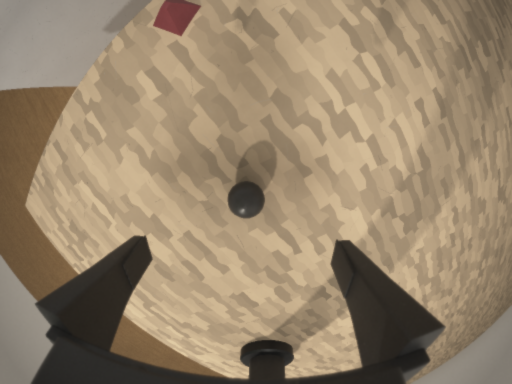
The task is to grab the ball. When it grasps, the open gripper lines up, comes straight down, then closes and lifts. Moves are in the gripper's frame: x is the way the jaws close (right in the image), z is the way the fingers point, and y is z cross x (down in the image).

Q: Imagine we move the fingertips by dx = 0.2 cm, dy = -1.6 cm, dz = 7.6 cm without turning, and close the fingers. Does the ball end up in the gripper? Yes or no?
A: No
